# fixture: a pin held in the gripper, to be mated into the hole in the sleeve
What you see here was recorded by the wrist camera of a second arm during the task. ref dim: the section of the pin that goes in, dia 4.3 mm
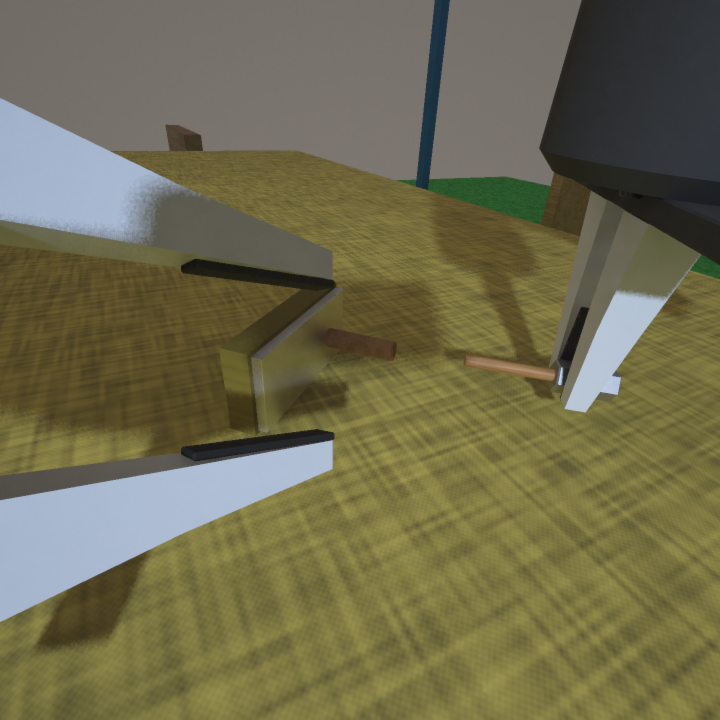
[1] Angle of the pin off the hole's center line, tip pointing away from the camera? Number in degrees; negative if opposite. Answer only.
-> -11.5
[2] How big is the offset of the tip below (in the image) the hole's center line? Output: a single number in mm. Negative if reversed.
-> -2.5
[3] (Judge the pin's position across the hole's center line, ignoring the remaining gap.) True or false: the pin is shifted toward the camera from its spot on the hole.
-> True
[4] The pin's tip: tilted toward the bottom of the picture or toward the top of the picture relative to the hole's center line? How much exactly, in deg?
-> down, 2.7°
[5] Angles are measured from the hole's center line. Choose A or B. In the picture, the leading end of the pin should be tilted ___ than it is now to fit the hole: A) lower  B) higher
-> B
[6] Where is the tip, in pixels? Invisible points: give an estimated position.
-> [464, 360]
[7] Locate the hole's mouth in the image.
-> [394, 351]
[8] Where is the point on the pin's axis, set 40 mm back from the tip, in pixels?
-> [583, 380]
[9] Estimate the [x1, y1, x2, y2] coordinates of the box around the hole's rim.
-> [392, 345, 396, 357]
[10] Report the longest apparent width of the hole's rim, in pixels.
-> 12 px
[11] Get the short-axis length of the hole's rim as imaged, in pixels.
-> 3 px
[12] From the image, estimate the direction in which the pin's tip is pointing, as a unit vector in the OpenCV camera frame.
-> [-0.98, -0.17, 0.09]
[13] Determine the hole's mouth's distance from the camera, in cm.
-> 16.1 cm
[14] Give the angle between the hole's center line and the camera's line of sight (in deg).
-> 77.6°
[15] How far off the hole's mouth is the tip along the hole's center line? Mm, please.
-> 26.0 mm
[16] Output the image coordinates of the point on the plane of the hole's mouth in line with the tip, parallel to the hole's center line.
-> [393, 344]
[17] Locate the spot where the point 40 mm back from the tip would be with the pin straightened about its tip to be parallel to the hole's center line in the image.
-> [590, 387]
